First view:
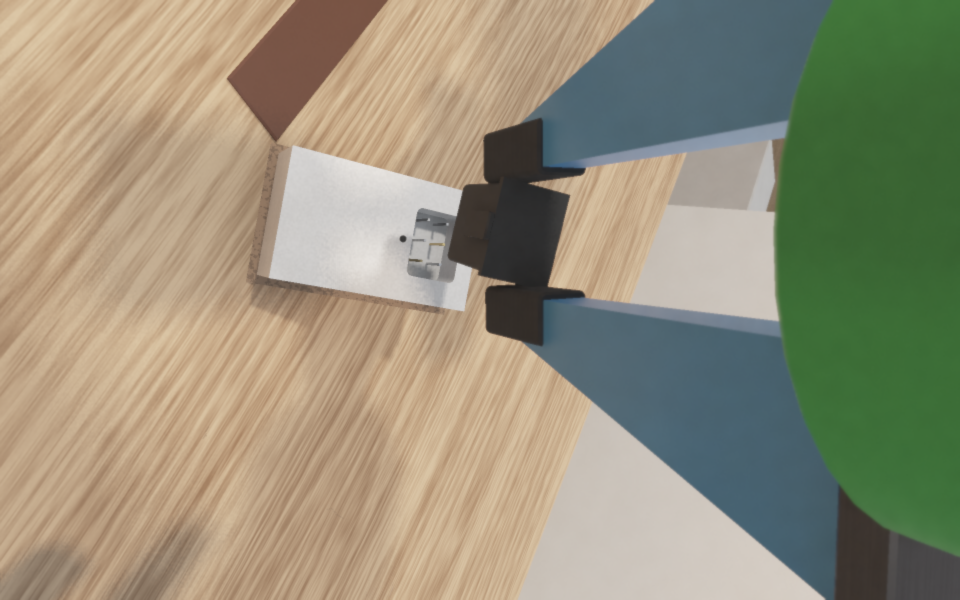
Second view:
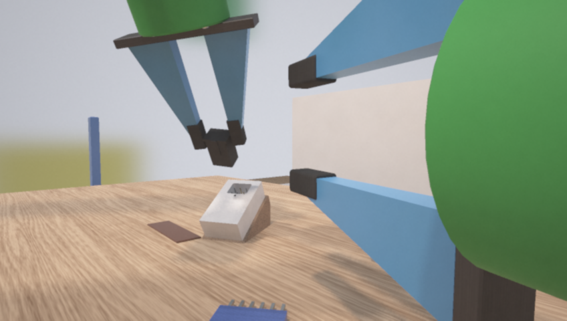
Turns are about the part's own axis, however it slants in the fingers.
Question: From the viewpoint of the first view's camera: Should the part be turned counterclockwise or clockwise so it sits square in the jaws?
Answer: counterclockwise

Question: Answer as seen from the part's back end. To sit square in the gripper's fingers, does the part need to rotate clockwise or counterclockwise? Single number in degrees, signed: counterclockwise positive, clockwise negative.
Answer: 14

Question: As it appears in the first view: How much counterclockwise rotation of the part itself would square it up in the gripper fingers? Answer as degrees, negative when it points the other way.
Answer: 14

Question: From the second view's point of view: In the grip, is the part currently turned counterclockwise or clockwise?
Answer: clockwise
